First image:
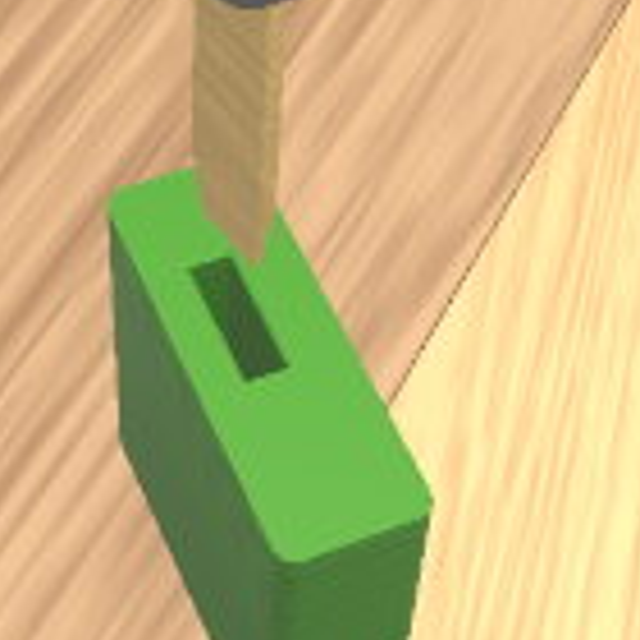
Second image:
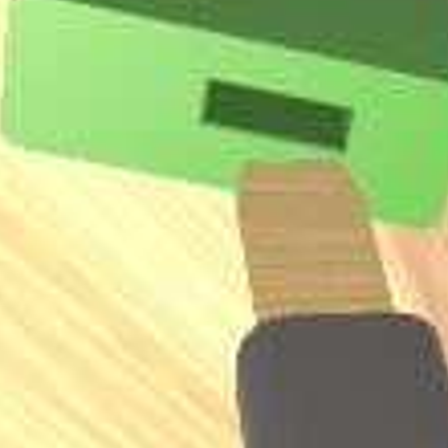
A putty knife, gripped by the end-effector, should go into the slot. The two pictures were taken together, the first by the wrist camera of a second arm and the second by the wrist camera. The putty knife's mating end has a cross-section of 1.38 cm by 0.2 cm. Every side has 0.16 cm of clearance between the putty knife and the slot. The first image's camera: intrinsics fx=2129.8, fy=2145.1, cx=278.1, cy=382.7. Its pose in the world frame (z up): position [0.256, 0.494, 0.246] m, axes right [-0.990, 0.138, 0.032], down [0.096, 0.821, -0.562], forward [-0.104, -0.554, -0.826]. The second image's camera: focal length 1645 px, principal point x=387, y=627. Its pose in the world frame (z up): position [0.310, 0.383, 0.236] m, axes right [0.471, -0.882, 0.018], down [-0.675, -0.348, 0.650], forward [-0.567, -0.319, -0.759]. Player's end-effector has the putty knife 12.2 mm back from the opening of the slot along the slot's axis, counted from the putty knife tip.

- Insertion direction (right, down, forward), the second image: [-0.02, -0.65, 0.76]
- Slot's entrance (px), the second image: x=278, y=116

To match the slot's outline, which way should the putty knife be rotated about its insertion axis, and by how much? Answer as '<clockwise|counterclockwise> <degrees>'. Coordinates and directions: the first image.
clockwise 9

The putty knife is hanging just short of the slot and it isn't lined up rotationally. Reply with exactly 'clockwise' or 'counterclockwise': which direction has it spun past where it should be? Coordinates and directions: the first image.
counterclockwise
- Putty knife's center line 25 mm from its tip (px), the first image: x=237, y=47
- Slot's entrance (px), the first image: x=237, y=315
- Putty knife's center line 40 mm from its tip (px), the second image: x=342, y=390
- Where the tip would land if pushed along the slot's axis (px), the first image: x=229, y=303

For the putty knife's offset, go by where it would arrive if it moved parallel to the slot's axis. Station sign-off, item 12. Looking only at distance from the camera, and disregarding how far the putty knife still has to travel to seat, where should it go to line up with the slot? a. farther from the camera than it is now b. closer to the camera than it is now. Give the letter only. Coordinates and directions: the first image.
b

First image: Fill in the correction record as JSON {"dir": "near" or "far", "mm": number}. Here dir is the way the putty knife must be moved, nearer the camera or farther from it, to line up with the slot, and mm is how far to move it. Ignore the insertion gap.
{"dir": "near", "mm": 2}
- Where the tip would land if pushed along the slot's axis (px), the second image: x=293, y=118
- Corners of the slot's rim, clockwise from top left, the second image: x=209, y=80, x=353, y=111, x=344, y=152, x=202, y=122
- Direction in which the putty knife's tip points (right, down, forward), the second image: [-0.16, -0.73, 0.67]
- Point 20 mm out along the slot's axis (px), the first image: x=240, y=202
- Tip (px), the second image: x=291, y=163

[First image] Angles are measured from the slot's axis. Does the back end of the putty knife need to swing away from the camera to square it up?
No

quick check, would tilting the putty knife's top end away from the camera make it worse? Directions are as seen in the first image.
yes
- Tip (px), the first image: x=231, y=236
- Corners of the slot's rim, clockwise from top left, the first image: x=188, y=266, x=230, y=252, x=288, y=365, x=245, y=380

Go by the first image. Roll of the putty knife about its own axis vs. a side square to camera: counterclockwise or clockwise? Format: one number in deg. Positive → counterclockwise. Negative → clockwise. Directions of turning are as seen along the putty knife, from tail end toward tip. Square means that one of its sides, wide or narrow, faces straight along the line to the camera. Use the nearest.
33
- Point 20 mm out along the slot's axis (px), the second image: x=272, y=193
